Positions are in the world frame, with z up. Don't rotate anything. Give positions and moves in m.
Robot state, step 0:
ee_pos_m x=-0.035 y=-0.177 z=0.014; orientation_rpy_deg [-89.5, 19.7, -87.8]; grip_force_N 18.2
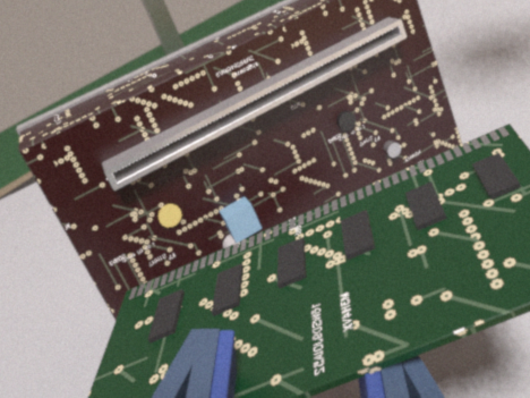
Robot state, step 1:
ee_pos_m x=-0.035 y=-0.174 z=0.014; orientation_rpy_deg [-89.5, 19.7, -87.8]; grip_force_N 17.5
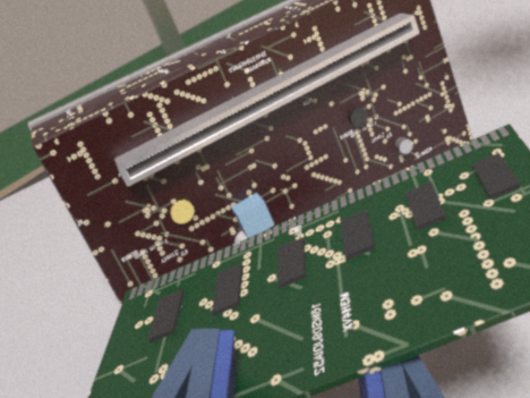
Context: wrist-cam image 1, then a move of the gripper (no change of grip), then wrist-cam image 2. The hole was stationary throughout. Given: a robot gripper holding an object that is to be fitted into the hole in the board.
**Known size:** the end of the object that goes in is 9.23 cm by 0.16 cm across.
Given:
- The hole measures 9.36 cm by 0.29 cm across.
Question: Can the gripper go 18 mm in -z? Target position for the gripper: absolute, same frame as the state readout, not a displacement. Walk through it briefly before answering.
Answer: Now at x=-0.035 y=-0.174 z=0.014
Move by x=0.000 y=0.000 z=-0.018
x: -0.035 + 0.000 = -0.035
y: -0.174 + 0.000 = -0.174
z: 0.014 - 0.018 = -0.004
So: x=-0.035 y=-0.174 z=-0.004
